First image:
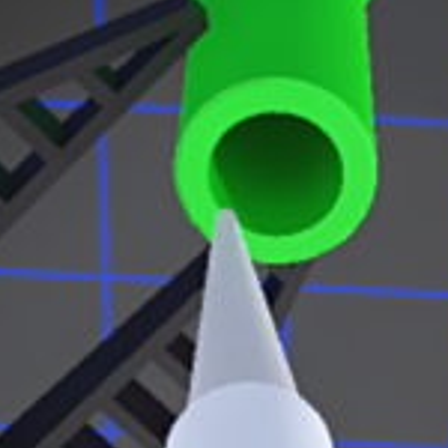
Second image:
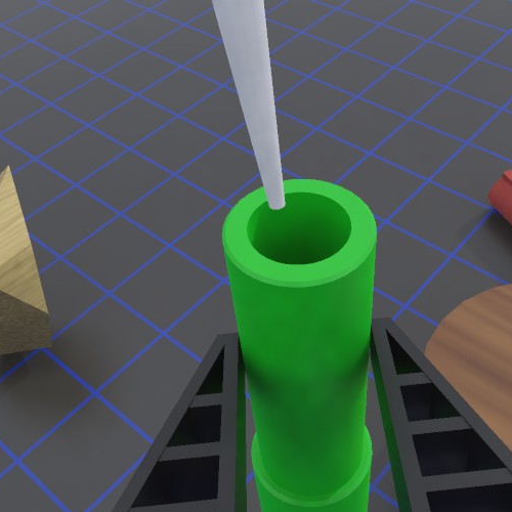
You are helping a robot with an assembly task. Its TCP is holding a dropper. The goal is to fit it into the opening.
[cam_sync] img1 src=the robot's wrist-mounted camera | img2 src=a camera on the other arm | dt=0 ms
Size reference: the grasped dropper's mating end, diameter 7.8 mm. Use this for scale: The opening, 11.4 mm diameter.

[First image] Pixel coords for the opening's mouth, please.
(275, 175)
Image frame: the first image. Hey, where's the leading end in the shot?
(225, 218)
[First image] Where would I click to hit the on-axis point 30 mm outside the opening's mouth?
(271, 358)
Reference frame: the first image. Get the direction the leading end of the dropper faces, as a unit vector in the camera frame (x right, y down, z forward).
[-0.06, -0.43, 0.90]
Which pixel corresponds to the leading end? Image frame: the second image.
(277, 205)
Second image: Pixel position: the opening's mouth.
(299, 226)
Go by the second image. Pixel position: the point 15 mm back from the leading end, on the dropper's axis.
(248, 55)
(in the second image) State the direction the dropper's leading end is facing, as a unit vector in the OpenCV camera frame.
[0.12, 0.77, 0.62]
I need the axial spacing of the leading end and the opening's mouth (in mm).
6.4 mm
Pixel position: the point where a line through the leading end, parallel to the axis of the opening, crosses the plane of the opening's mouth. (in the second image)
(281, 250)
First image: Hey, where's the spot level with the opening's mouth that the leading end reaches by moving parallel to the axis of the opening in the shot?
(227, 183)
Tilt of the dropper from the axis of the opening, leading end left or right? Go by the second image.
Right
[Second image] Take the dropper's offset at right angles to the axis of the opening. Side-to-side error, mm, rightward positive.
-2.1 mm
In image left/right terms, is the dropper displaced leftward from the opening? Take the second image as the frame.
Yes
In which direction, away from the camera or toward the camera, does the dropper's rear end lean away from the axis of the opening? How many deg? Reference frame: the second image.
Away, 9.6 deg
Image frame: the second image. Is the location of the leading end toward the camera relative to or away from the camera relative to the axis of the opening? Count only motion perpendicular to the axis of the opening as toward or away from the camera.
Toward
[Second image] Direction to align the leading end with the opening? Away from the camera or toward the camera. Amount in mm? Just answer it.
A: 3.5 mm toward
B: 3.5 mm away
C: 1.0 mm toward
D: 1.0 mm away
B
